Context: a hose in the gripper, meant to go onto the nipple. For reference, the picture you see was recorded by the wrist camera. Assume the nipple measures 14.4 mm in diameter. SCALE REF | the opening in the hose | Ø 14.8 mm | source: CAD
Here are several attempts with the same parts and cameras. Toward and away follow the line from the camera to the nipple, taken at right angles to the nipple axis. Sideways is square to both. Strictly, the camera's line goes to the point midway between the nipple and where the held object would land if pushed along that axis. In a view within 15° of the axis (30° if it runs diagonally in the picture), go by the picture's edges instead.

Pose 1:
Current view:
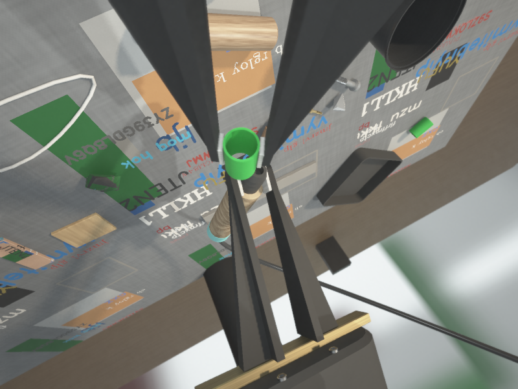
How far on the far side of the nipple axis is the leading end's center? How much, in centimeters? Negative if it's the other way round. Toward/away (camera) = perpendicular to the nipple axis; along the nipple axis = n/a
-0.8
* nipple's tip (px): (258, 169)

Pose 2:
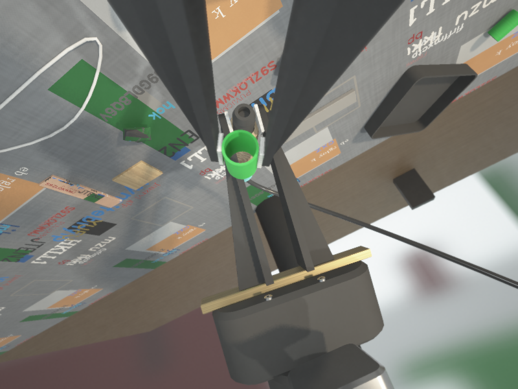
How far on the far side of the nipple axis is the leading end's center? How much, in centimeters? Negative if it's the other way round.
-3.4
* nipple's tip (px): (244, 111)

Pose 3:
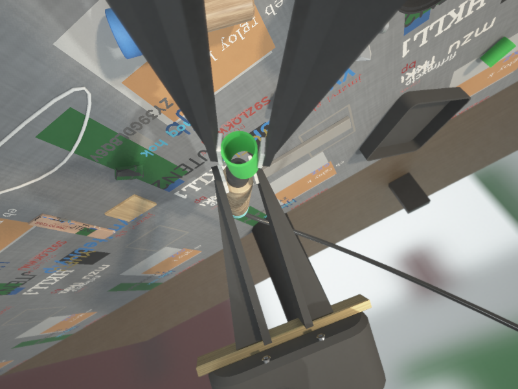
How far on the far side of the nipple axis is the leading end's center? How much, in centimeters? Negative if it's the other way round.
0.0
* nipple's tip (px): (237, 167)

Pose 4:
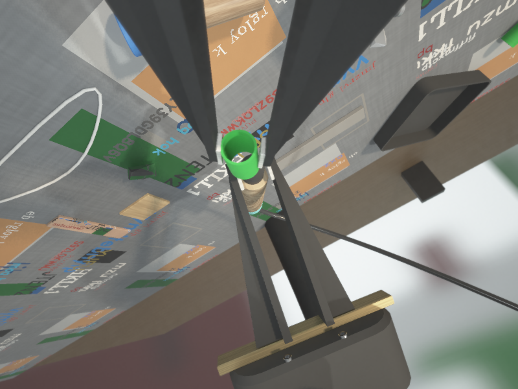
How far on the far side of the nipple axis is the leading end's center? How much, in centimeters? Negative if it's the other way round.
-0.1
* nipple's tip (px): (252, 163)

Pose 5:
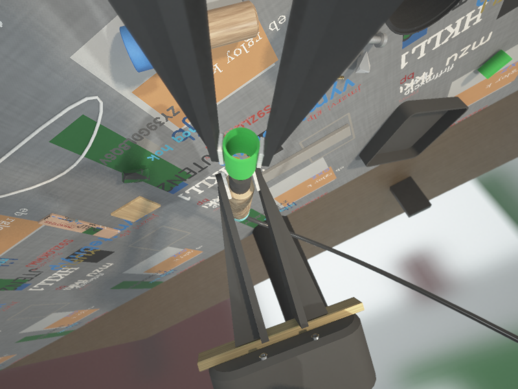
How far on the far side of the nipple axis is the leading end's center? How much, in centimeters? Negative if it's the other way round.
0.0
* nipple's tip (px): (240, 175)

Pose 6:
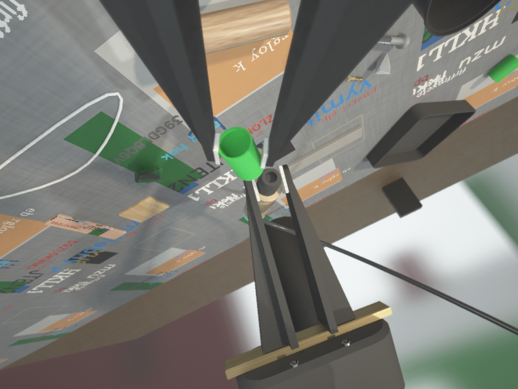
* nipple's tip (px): (271, 177)

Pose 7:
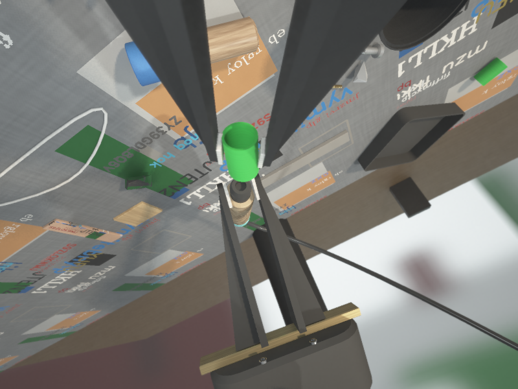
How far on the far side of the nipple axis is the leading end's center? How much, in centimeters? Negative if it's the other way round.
0.2
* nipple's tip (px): (240, 185)
